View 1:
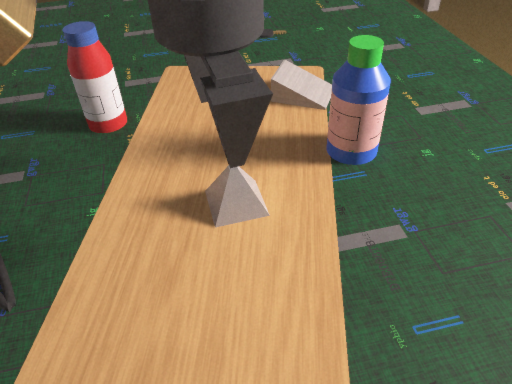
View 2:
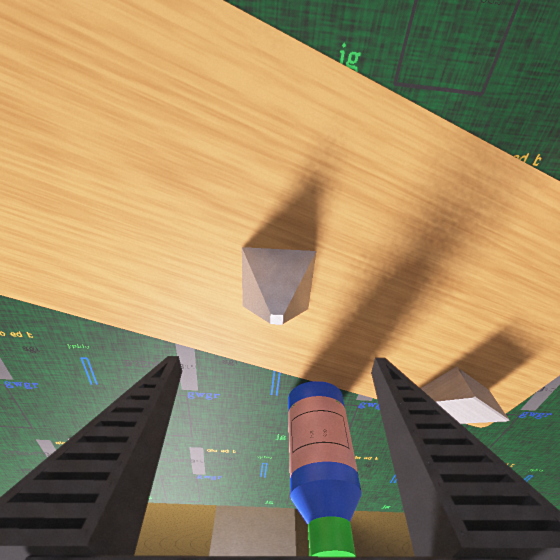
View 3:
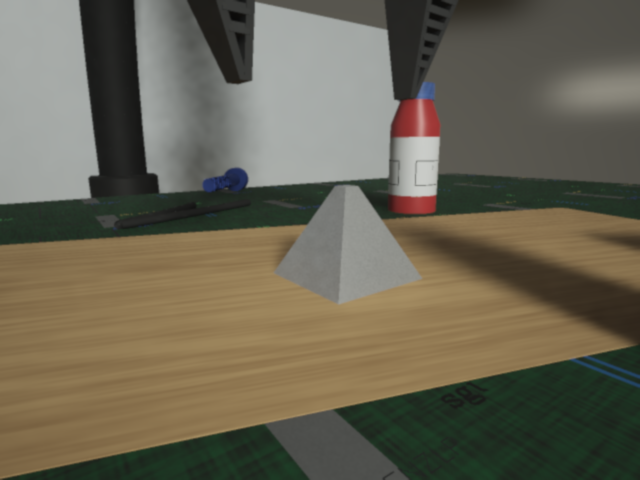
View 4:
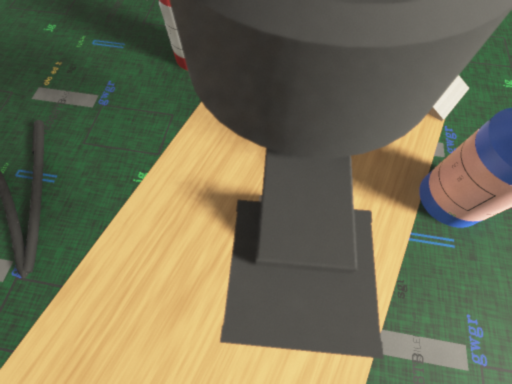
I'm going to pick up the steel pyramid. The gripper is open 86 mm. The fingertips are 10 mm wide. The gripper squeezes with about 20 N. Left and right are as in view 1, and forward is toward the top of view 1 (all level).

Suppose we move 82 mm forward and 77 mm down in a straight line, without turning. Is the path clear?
No
